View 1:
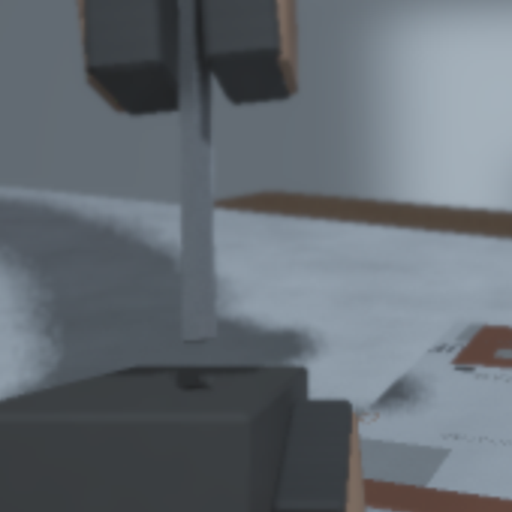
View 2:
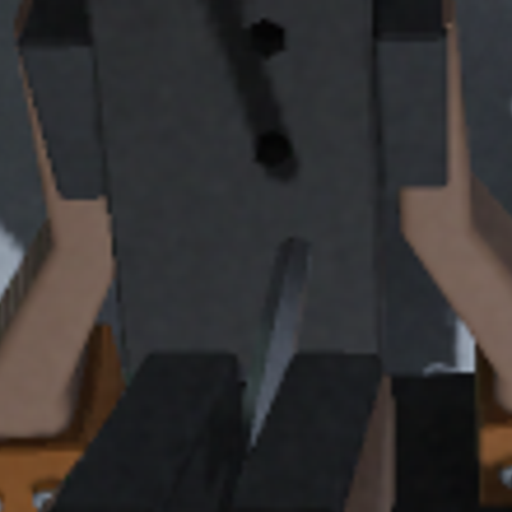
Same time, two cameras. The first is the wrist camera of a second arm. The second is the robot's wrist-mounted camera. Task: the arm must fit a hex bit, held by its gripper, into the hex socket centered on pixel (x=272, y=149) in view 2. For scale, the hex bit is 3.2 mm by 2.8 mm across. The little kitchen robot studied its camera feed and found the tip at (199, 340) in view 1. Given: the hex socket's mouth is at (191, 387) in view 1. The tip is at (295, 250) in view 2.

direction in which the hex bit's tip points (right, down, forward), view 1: [0.03, 1.00, -0.08]
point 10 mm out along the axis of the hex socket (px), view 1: (194, 285)
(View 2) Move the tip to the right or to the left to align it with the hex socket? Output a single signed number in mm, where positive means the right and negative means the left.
-3.7
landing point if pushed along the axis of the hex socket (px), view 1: (198, 395)
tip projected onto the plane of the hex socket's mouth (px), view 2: (300, 224)
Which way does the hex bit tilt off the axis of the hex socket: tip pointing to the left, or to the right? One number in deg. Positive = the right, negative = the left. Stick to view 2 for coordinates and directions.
+1
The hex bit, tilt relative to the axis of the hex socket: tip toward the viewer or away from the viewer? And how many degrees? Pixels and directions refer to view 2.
toward, 4 deg
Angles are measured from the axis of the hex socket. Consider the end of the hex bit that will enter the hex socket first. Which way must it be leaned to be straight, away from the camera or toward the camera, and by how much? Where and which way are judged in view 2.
Away from the camera, 4°
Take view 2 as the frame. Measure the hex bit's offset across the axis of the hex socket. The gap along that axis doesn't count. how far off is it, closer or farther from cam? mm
farther, 6.7 mm
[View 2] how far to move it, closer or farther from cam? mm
closer, 6.7 mm
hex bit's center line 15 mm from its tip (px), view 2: (274, 353)
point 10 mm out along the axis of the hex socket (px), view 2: (260, 200)
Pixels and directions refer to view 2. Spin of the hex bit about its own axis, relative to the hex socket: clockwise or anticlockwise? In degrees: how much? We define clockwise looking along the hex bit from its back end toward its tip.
Hard to tell from this view: probably between 1 deg clockwise and 31 deg anticlockwise. A closer look or another angle would help.
